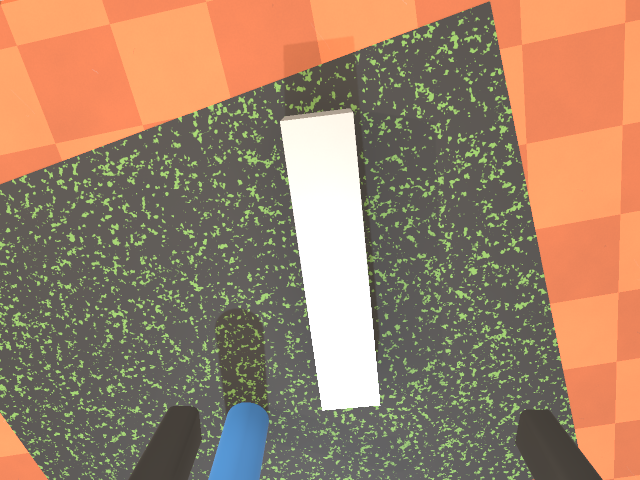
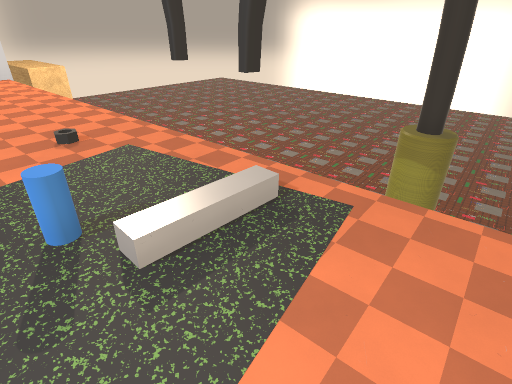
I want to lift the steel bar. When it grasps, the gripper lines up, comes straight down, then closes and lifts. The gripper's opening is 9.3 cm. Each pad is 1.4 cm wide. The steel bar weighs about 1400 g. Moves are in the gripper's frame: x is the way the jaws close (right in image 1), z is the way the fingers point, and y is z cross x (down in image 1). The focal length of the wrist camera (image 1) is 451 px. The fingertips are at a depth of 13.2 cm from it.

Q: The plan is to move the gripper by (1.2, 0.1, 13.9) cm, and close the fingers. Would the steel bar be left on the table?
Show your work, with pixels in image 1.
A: Open fingertips: (283, 254) and (443, 255)
Their height above the table: 0.7 cm
Way in: clear.
The fingers overlap it by 2.2 cm from their tips.
Width at the pads: 3.4 cm
Once gripped, the pads press on it head-on.
Weight: about 1400 g
Center of mass: (335, 268), 0.6 cm horizontally from the middle of where it's gripped
The pads can hold that.
Answer: No

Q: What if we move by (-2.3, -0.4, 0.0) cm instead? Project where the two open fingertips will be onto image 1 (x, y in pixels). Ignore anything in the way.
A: (119, 415) and (438, 418)

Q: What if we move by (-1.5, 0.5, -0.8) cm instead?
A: (141, 457) and (471, 460)
